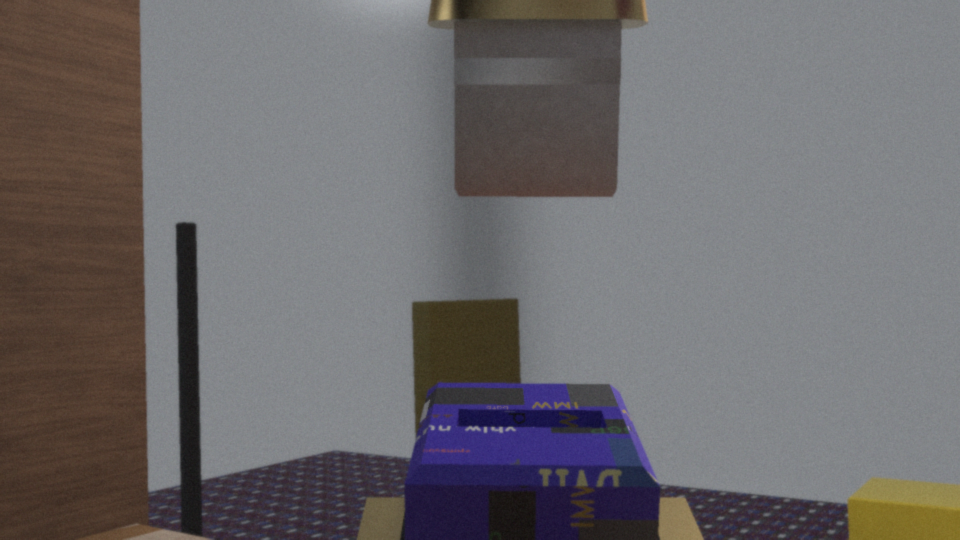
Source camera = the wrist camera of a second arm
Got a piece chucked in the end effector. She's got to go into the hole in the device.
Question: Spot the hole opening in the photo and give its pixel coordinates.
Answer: [530, 418]
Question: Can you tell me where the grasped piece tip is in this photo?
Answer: [534, 194]
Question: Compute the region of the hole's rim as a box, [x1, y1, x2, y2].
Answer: [456, 409, 607, 427]
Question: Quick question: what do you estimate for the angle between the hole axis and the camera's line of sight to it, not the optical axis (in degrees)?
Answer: 70 degrees
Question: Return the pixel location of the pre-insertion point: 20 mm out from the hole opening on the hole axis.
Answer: [532, 312]
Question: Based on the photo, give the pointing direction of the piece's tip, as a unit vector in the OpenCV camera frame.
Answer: [0.00, 0.98, 0.17]
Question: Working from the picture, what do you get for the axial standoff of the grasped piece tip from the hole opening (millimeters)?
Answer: 42 mm
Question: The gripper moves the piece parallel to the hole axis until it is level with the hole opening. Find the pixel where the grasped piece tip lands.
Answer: [531, 429]
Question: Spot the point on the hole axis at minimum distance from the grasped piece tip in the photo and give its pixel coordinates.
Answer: [533, 191]
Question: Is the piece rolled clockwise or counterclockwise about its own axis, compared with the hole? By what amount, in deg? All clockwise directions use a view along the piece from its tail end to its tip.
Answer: 0 degrees
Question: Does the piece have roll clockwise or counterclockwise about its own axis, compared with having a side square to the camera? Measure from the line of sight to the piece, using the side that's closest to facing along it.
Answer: counterclockwise
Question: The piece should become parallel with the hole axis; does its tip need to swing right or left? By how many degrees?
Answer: 0 degrees
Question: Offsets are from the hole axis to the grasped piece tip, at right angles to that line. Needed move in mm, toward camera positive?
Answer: -6 mm
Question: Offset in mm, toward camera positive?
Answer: 6 mm
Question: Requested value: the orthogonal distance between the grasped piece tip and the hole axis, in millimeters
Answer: 6 mm
